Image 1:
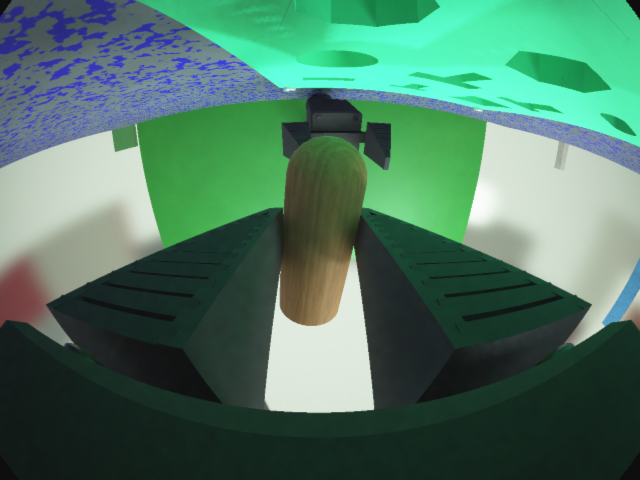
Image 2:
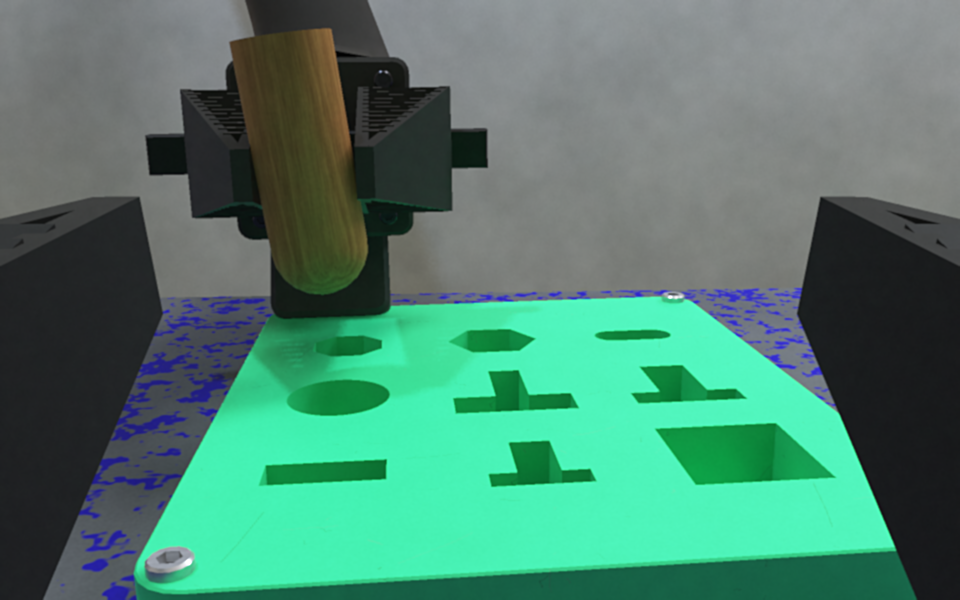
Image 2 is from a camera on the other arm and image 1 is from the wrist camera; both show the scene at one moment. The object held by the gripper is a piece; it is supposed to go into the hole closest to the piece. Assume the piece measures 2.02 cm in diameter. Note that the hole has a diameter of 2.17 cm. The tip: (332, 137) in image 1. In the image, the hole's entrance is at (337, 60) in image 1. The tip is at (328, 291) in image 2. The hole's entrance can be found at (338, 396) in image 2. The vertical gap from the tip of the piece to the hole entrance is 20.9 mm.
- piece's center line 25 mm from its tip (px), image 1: (319, 229)
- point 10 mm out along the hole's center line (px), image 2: (336, 351)
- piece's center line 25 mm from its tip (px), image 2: (306, 176)
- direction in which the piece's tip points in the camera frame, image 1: [0.12, -0.87, -0.48]
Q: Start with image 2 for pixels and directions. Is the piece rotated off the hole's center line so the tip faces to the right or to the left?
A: right
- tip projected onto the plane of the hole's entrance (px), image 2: (333, 383)
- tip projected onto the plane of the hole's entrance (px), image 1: (332, 52)
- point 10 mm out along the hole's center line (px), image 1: (336, 95)
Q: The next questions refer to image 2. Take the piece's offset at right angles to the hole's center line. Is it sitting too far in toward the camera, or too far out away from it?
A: Too far out away from it
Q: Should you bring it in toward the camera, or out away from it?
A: In toward the camera
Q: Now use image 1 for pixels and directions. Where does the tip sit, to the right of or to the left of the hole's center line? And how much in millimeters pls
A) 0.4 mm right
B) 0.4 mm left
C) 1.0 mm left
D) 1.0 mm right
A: C
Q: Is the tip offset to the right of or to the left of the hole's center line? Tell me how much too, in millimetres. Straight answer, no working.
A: 1.0 mm left
